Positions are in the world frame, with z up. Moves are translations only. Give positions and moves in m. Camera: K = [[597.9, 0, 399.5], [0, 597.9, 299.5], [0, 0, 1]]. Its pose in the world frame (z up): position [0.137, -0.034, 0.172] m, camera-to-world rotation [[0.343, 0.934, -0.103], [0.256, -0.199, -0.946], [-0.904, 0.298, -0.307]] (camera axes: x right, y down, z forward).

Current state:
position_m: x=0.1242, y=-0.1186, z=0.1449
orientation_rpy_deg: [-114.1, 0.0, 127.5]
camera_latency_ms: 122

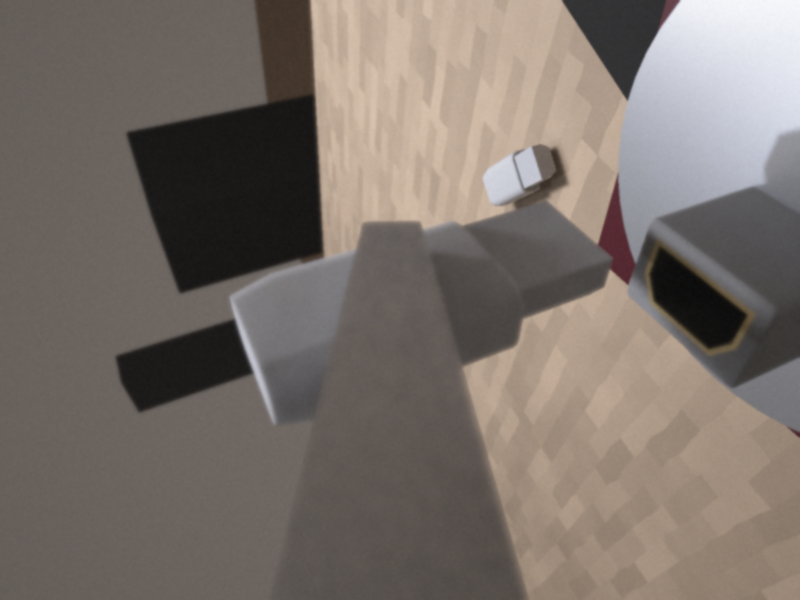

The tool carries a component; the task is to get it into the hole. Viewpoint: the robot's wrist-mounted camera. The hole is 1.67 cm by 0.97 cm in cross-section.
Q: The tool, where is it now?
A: x=0.1242, y=-0.1186, z=0.1449

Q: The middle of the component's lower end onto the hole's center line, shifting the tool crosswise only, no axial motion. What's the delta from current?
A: x=0.0135, y=0.0075, z=0.0000
